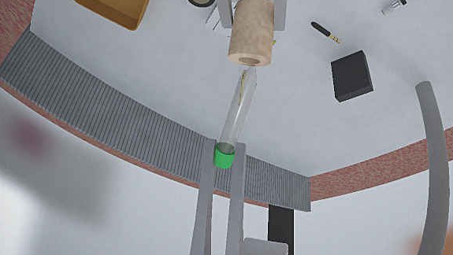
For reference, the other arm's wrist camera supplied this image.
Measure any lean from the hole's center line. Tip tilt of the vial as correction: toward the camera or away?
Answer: As correction, the tip should be tilted 33° away from the camera.
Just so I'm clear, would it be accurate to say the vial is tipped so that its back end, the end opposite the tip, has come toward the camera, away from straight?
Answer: No
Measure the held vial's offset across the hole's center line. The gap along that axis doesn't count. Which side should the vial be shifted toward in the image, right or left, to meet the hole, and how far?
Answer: Left, 2.7 mm
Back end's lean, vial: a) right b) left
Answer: b
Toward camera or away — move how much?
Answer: 5.6 mm toward the camera.
